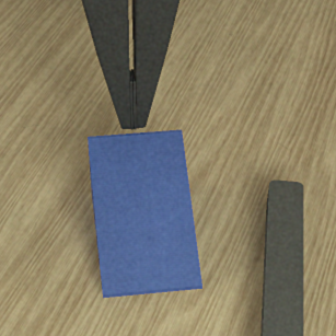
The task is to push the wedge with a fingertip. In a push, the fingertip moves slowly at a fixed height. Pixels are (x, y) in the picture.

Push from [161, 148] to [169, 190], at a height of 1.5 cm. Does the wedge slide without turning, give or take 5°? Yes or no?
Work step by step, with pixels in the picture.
In the picture, it goes mostly down.
The center of mass is at [141, 204].
The push's line passes right of the center of mass.
Pushing down, right of the center of mass, turns it clockwise.
Answer: No
